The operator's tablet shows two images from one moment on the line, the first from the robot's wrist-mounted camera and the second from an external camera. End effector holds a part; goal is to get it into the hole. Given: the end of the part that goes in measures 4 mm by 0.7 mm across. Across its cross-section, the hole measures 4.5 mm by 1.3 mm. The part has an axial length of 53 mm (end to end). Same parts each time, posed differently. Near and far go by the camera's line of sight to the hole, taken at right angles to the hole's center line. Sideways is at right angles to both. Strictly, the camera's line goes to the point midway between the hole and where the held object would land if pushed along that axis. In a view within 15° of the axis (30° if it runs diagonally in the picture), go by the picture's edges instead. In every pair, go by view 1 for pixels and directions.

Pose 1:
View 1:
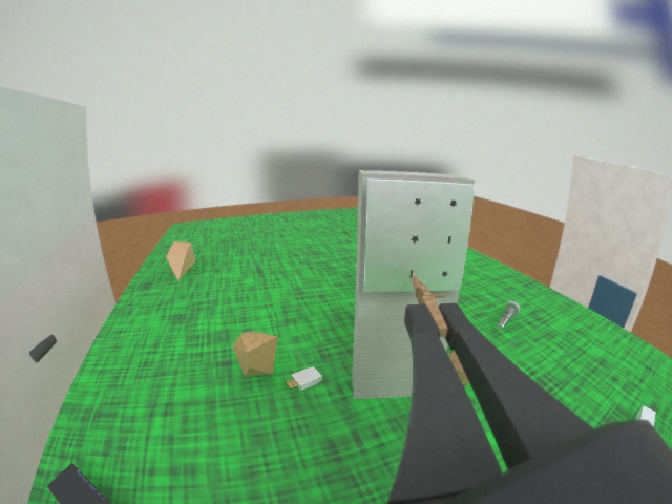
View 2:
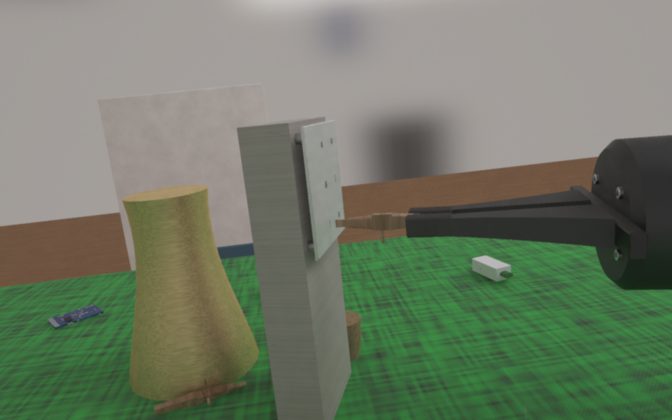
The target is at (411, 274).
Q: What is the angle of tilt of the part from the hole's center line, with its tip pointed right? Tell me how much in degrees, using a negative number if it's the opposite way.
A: 0

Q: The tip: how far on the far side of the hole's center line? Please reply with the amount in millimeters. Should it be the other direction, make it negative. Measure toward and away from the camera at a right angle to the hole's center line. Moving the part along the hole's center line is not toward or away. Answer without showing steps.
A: 0.0

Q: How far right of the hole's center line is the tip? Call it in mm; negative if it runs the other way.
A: 0.0
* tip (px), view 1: (412, 276)
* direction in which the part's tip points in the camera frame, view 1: [0.01, -0.34, 0.94]

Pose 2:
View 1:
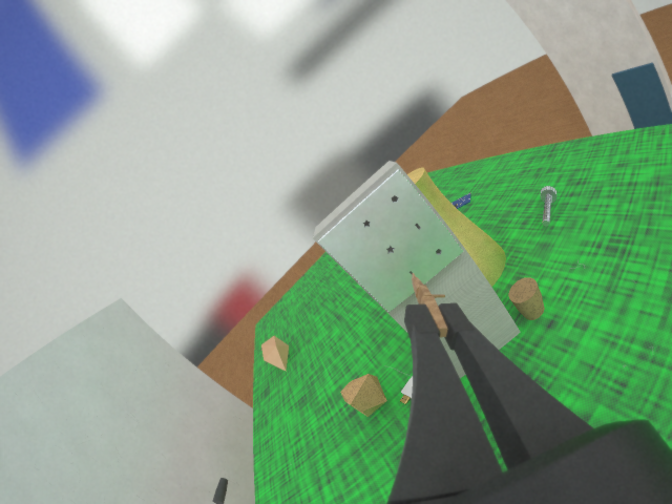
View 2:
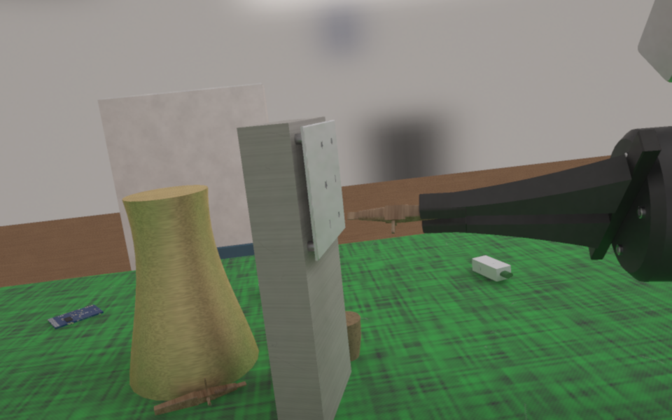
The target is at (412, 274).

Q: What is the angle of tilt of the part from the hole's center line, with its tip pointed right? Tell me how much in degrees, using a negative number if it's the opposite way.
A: 0

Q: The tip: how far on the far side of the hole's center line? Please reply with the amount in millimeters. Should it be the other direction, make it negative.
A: -3.5

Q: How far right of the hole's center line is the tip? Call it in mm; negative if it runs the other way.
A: -0.5
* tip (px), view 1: (412, 276)
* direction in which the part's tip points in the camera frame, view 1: [0.01, -0.34, 0.94]

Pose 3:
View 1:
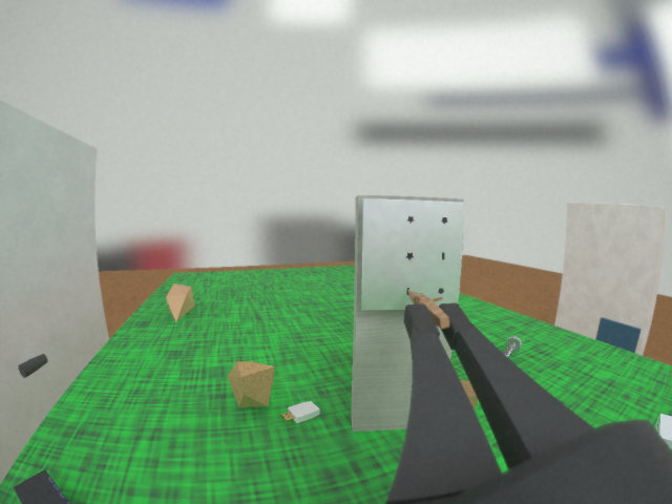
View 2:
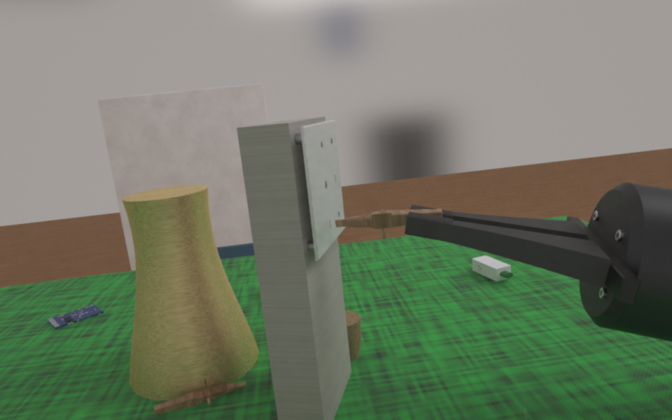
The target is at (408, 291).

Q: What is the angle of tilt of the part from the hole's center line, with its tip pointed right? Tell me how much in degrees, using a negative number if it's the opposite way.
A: -2

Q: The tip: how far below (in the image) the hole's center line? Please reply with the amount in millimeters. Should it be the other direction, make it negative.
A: 0.0

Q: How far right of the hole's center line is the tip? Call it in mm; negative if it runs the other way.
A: 0.0
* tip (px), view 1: (409, 293)
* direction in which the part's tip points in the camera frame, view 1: [-0.02, -0.08, 1.00]

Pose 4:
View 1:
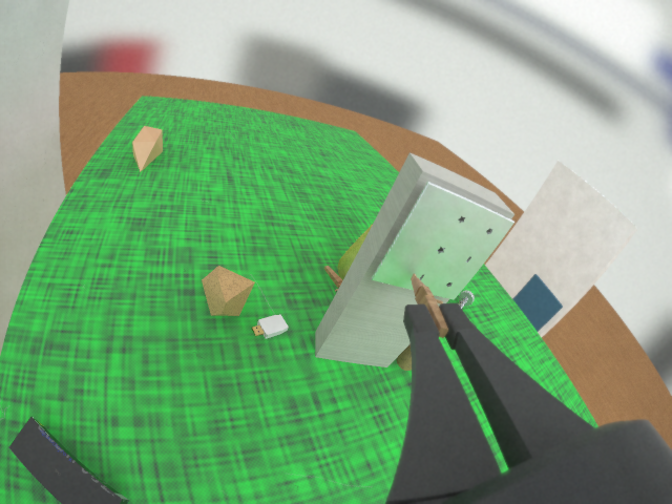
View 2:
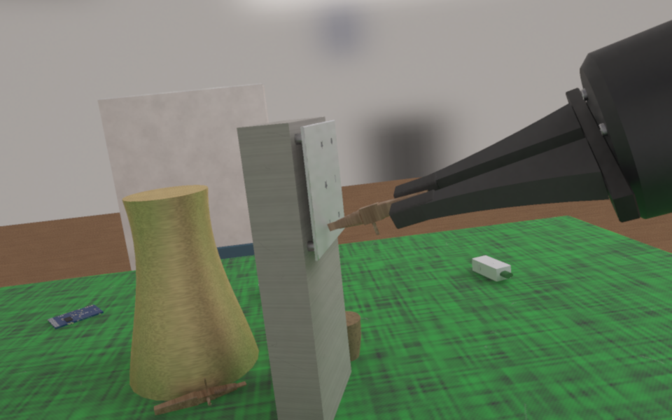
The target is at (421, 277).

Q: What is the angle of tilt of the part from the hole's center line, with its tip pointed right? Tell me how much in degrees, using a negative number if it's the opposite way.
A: -6

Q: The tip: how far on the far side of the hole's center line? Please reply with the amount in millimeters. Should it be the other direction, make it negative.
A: -3.9

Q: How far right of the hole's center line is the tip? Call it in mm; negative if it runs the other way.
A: -4.6
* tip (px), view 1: (412, 276)
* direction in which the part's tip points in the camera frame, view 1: [0.01, -0.34, 0.94]

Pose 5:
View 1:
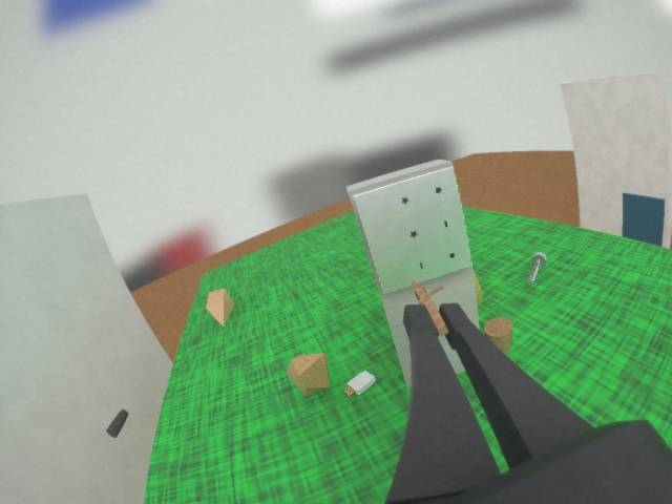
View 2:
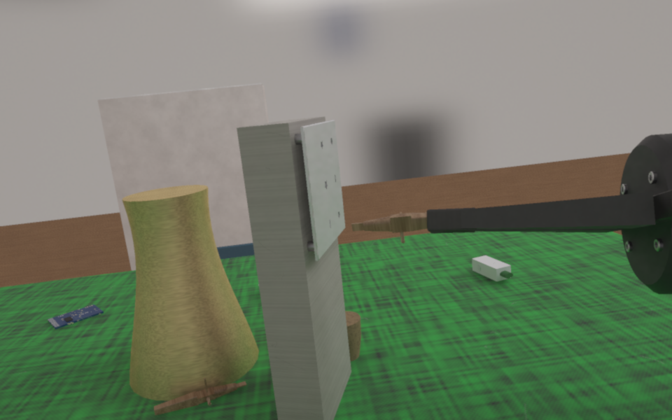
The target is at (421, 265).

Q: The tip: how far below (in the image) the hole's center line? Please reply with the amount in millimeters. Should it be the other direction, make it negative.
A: 2.8

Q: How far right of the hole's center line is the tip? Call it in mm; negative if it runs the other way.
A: -8.3
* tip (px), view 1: (412, 279)
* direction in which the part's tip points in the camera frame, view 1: [0.01, -0.29, 0.96]

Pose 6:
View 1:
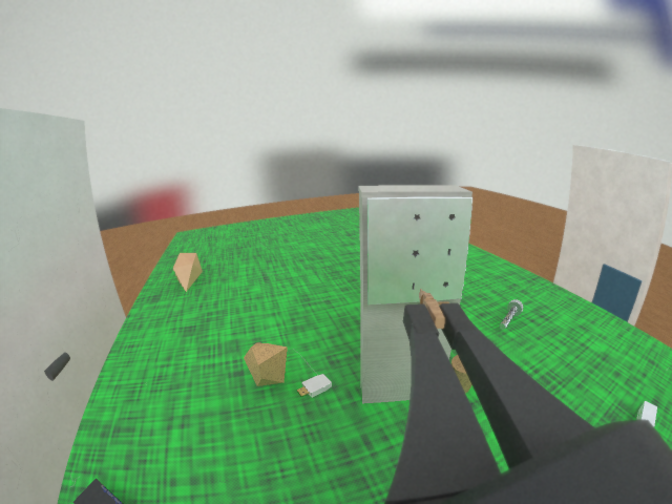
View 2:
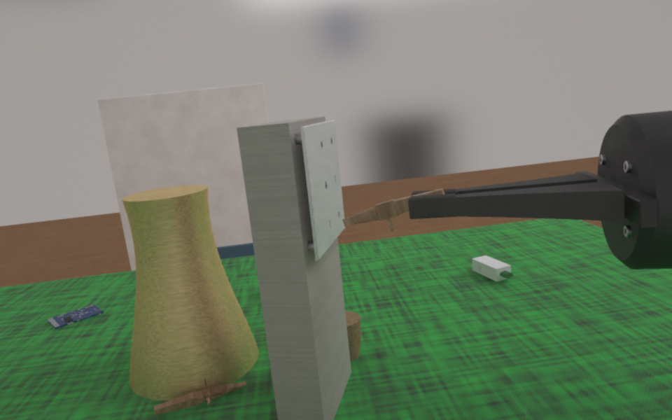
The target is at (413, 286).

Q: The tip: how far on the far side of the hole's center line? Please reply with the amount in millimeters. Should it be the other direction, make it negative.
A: 1.7

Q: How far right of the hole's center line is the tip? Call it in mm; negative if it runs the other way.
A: 2.1
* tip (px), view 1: (420, 292)
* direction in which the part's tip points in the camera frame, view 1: [0.14, -0.09, 0.99]
